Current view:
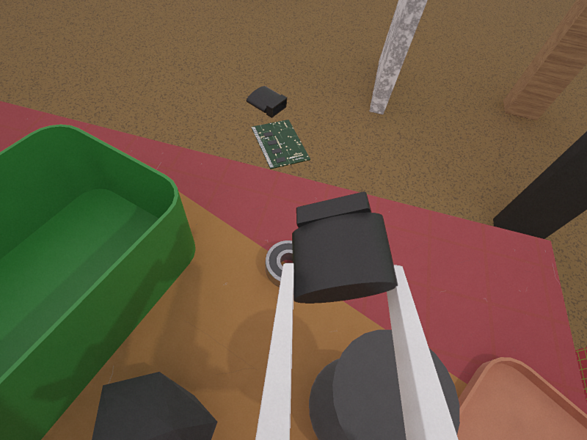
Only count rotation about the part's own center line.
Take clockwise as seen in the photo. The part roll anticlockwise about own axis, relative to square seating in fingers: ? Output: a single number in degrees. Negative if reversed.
19.0
